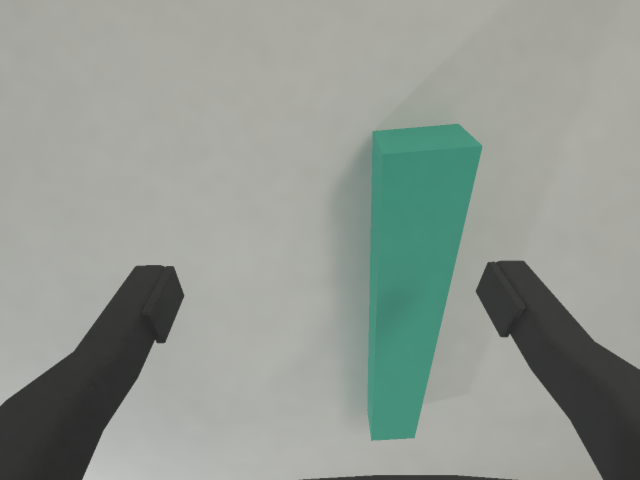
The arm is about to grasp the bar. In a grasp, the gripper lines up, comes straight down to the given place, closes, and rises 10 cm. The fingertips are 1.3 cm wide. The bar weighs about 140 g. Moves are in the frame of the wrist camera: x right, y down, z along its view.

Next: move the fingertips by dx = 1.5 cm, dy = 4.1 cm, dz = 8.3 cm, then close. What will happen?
It's held firmly, and lifts cleanly.
